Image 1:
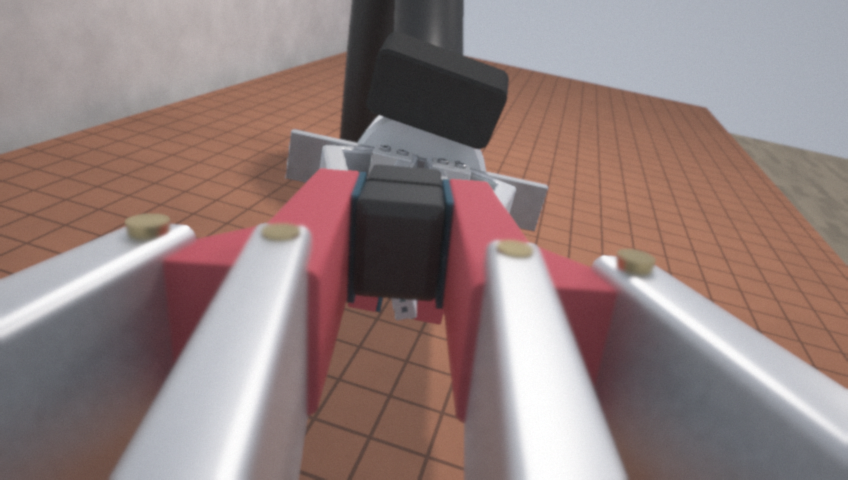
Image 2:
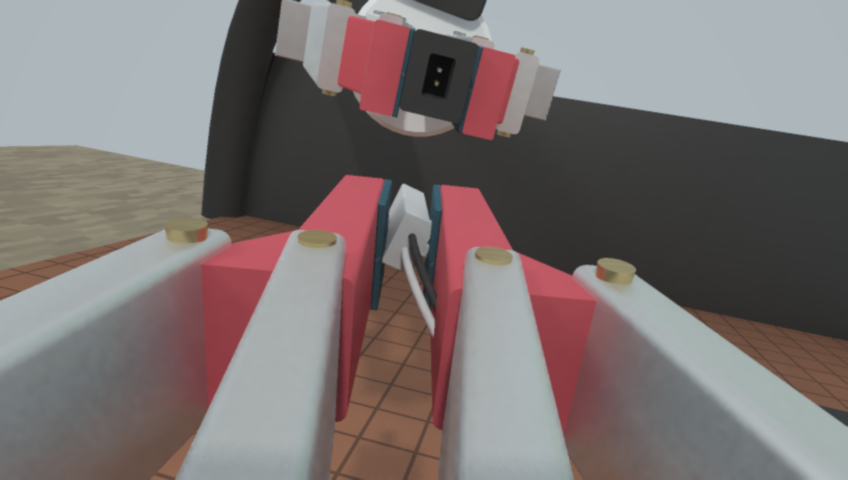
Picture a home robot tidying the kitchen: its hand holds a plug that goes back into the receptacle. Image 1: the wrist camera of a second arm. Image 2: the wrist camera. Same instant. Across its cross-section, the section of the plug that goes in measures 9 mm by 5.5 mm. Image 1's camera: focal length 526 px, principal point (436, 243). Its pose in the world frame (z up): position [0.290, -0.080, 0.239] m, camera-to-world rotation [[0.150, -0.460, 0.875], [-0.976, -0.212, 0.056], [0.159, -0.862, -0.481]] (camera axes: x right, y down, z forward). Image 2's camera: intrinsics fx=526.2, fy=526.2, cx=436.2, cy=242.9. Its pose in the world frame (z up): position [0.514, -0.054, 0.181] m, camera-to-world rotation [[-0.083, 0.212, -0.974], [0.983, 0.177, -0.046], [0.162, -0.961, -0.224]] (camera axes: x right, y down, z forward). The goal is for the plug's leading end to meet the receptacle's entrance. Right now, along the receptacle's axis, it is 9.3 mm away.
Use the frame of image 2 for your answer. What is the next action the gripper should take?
Tilt the plug's tail end 3 degrees left, pivoting on its leading end. Turn it 14 degrees counterclockwise, as seen from its tail end. Move the plug 8 mm right and 27 mm toward the top of the picture. Then guide it straight in.
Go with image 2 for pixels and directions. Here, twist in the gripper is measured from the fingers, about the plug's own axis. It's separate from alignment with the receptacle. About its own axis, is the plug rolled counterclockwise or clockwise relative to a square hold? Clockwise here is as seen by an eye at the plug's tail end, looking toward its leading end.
Clockwise
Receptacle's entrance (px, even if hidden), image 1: (404, 208)
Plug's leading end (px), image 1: (403, 304)
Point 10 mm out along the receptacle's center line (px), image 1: (406, 194)
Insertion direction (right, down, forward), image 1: [0.01, 0.37, -0.93]
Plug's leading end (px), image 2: (405, 205)
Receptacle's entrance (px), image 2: (438, 77)
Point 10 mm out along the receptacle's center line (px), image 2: (440, 80)
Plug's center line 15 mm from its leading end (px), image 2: (406, 226)
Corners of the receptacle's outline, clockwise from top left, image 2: (430, 52), (456, 59), (446, 101), (420, 95)
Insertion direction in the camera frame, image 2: [-0.04, -0.36, 0.93]
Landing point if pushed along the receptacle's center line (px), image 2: (405, 194)
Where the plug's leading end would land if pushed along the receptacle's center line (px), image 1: (401, 323)
